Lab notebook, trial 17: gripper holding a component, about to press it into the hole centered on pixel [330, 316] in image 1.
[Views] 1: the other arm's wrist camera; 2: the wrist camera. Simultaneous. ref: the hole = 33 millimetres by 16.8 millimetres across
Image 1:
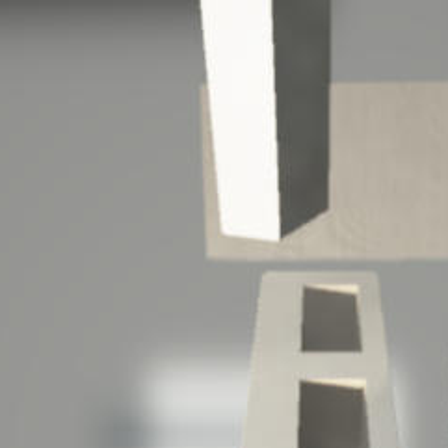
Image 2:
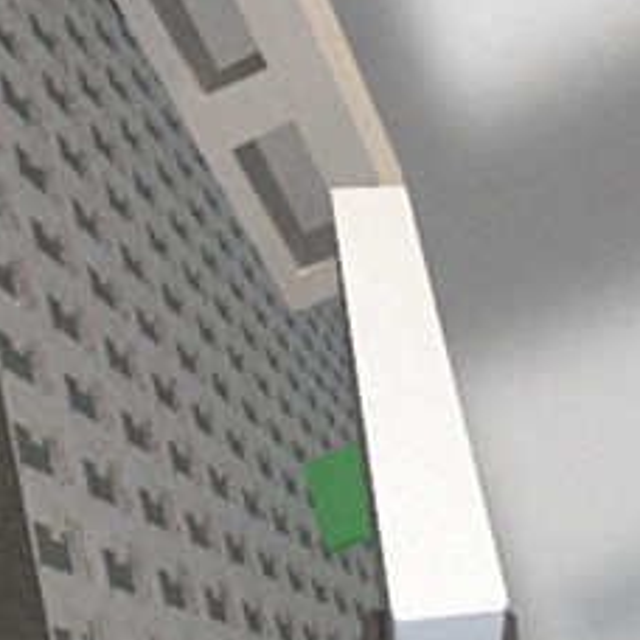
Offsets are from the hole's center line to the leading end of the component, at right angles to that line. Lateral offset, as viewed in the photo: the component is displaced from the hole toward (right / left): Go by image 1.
Left

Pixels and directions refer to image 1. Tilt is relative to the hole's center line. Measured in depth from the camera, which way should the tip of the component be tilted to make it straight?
Away from the camera

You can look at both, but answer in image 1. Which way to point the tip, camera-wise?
Away from the camera.

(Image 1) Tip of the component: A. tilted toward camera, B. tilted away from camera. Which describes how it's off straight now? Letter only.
A

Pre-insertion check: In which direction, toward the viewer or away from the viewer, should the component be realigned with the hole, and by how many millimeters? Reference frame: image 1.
Toward the viewer, 11.8 mm
